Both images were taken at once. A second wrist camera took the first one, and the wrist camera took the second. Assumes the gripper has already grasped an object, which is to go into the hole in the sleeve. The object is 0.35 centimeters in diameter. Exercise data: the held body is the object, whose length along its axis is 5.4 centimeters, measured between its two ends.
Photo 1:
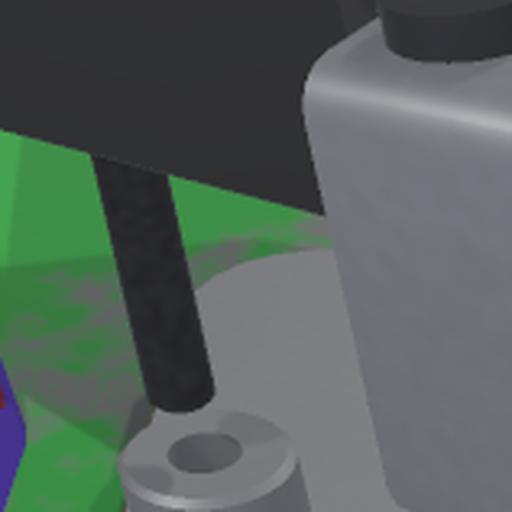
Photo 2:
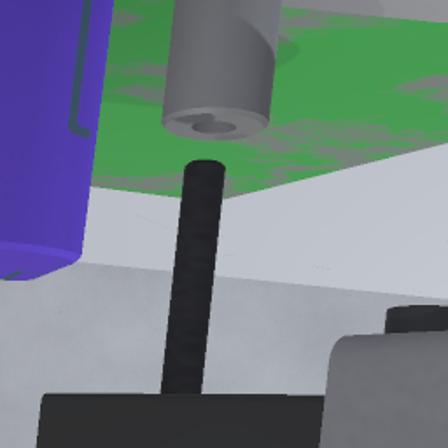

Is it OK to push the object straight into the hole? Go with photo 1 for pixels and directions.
Yes. It's lined up and straight, so guide it straight in.
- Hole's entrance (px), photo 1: [204, 452]
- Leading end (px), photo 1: [182, 398]
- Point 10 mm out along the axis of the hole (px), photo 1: [163, 287]
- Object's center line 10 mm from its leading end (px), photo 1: [144, 231]
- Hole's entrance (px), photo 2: [213, 127]
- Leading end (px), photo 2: [205, 163]
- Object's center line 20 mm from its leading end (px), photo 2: [181, 385]
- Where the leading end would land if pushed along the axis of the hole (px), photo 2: [209, 128]
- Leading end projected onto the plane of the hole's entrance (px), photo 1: [195, 450]

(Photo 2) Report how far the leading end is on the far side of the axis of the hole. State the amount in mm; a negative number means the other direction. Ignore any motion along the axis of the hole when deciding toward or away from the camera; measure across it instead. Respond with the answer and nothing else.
0.4

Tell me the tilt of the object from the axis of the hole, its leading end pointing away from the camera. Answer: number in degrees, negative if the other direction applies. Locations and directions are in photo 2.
1
